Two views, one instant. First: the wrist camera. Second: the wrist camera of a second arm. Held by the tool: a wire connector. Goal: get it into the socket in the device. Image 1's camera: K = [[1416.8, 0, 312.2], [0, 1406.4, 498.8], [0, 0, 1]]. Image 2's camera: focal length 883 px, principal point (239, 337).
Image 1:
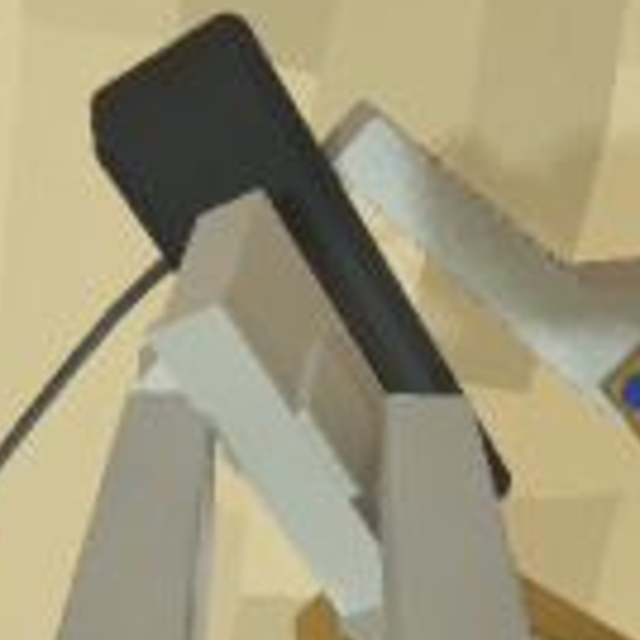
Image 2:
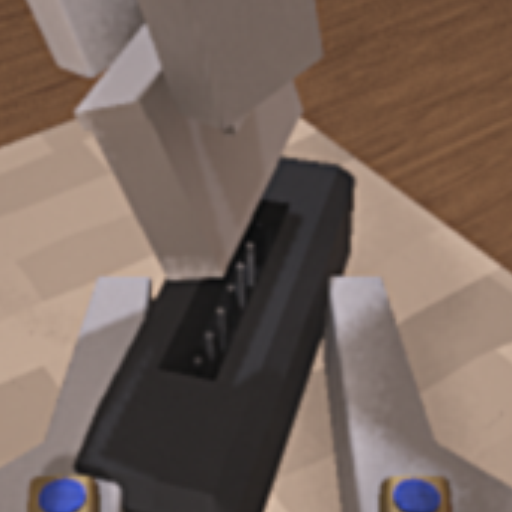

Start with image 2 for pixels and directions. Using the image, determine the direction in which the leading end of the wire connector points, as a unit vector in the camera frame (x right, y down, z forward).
[0.34, 0.71, 0.61]
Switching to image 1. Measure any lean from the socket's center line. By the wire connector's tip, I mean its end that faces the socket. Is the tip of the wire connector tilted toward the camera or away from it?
toward
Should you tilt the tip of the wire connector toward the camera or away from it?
away
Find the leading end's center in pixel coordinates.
(315, 336)
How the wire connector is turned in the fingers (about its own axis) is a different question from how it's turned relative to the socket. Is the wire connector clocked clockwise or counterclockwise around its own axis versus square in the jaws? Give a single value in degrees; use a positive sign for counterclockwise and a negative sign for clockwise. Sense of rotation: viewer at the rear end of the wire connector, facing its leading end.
30
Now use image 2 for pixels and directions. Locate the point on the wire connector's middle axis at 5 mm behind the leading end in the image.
(227, 154)
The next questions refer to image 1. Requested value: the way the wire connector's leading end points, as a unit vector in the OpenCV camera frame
[0.12, -0.63, 0.77]
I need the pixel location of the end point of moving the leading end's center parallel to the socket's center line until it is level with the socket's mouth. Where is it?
(298, 294)
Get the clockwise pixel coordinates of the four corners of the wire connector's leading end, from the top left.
(199, 214), (261, 186), (419, 447), (361, 467)
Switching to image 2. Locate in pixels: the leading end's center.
(242, 189)
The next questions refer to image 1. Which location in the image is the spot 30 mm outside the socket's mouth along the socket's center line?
(367, 467)
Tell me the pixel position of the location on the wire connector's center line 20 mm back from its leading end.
(288, 462)
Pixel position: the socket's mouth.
(311, 328)
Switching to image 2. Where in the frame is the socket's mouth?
(230, 279)
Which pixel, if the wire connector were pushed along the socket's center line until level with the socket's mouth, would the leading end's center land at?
(245, 258)
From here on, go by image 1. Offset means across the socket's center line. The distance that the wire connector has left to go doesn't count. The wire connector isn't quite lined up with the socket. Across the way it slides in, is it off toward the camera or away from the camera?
toward
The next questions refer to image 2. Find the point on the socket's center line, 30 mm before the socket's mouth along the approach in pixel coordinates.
(214, 58)
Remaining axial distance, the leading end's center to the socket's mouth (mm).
10.8 mm
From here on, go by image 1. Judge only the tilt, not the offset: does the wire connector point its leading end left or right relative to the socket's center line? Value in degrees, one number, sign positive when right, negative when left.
18
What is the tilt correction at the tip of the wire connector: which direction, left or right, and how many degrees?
Left, 18°
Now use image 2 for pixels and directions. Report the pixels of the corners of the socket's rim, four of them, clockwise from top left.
(242, 195), (291, 203), (215, 381), (157, 369)
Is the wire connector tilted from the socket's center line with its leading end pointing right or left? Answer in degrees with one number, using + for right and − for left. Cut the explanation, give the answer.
17
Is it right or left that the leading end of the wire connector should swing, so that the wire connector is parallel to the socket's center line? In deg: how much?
left, 17 deg
